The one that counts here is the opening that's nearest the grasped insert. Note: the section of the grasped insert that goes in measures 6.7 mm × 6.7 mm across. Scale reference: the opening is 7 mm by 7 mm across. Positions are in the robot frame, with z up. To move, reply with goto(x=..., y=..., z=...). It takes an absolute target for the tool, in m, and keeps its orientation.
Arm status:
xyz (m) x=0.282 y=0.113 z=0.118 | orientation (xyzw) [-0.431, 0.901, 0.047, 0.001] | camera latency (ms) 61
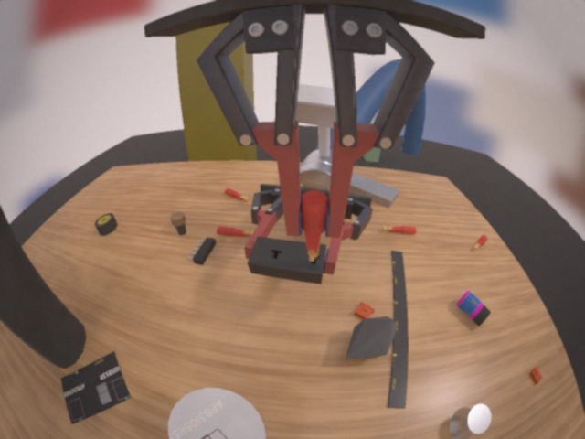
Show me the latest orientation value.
[-0.431, 0.901, 0.047, 0.001]
